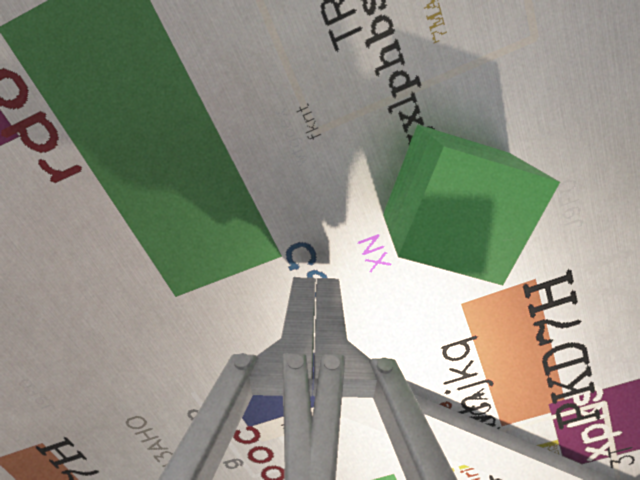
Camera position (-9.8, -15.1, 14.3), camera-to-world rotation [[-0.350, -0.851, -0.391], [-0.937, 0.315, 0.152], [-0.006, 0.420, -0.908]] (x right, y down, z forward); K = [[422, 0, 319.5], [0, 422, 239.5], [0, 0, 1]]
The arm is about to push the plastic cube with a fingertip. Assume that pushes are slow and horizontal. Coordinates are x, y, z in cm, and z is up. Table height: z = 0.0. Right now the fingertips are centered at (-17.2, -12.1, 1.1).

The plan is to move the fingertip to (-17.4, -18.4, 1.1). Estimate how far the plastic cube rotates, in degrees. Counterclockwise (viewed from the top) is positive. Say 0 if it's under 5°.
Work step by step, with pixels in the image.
The push goes from (315, 286) to (490, 237).
In the image, it goes mostly right.
The center of mass is at (458, 201). Projected to the push's height, it's at (453, 195).
The push's line passes below the center of mass.
Pushing right, below the center of mass, turns it counterclockwise.
Answer: 26

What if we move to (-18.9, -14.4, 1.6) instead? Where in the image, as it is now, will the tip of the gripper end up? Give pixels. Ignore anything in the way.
(391, 313)

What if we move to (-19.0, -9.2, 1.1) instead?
(262, 346)

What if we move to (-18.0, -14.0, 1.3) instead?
(373, 292)
